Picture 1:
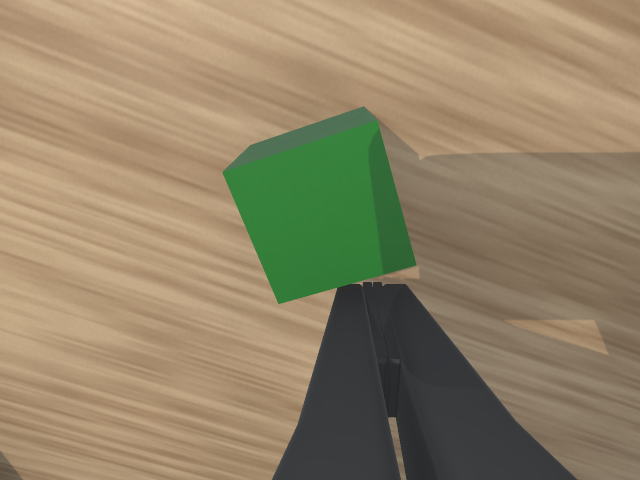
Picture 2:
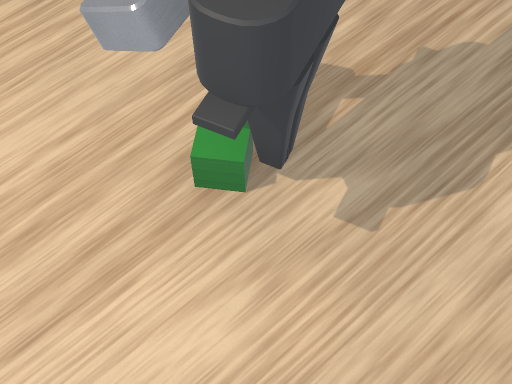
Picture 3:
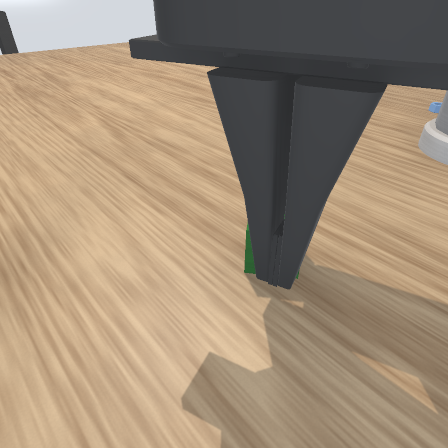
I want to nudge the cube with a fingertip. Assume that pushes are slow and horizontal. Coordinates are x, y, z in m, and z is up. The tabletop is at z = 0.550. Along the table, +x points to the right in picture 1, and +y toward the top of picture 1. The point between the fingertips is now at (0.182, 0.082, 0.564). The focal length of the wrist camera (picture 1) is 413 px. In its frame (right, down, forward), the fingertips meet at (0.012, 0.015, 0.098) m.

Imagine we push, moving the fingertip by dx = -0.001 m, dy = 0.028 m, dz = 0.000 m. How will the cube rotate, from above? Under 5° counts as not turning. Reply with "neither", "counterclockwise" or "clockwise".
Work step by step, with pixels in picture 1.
The push goes from (371, 305) to (370, 190).
In picture 1, it goes mostly up.
The center of mass is at (324, 198).
The push's line passes right of the center of mass.
Pushing up, right of the center of mass, turns it counterclockwise.
Answer: counterclockwise

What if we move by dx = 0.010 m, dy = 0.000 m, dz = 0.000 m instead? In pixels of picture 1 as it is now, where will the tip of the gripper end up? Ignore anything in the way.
(411, 305)

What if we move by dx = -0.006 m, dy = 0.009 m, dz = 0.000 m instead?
(347, 271)

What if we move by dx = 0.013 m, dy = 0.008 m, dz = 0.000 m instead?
(429, 277)

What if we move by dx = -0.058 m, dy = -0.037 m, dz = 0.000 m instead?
(151, 419)
